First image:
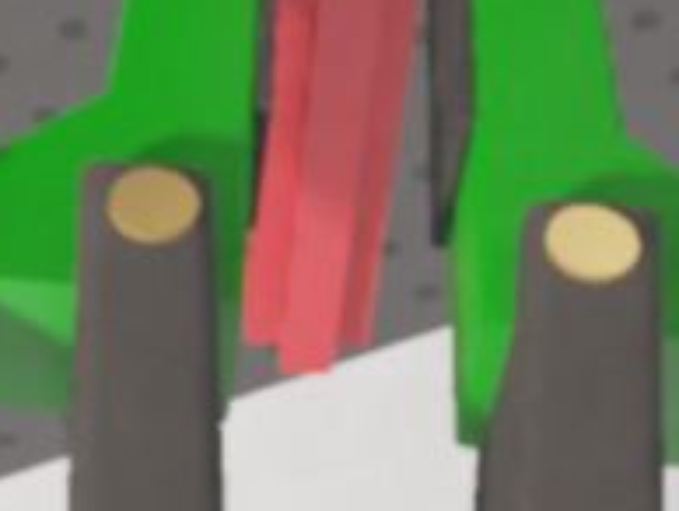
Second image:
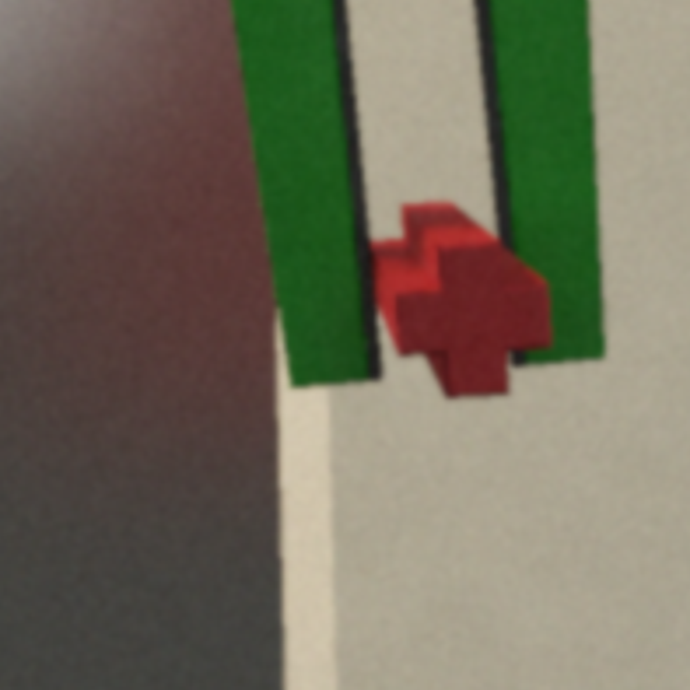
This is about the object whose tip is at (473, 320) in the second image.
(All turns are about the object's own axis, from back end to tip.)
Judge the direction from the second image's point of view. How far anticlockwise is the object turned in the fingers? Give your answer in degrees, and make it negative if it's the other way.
-2
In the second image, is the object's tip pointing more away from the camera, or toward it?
toward
